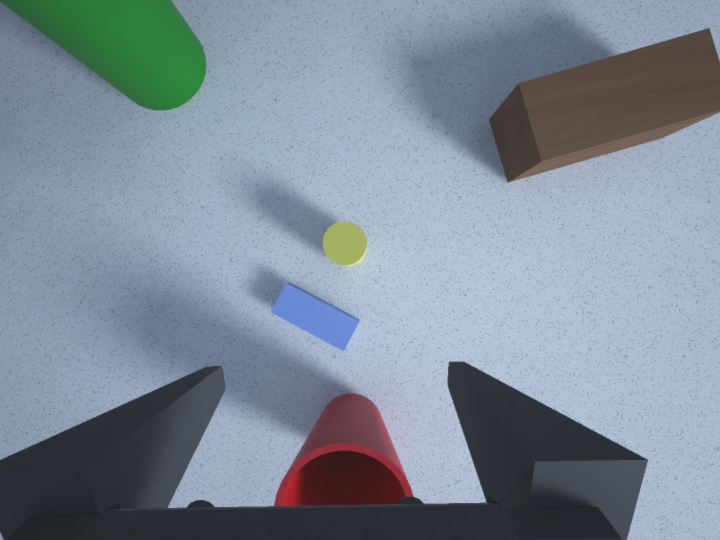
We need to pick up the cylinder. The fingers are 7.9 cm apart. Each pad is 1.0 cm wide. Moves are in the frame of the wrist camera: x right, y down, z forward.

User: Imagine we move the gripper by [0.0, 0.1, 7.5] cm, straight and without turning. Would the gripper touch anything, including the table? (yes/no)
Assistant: no

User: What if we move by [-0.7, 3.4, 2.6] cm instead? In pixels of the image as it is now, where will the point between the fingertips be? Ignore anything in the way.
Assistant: [325, 430]

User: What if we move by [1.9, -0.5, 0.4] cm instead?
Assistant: [389, 357]
